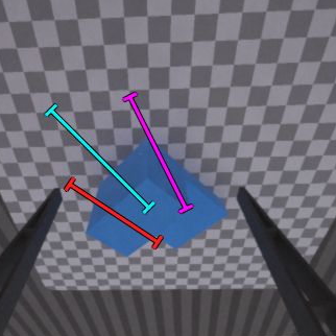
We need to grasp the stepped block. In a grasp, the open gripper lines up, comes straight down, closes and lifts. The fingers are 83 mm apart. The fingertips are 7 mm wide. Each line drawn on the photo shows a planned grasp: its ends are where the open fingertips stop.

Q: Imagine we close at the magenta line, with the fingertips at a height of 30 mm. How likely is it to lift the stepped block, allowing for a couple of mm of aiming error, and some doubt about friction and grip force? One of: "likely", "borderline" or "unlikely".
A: unlikely
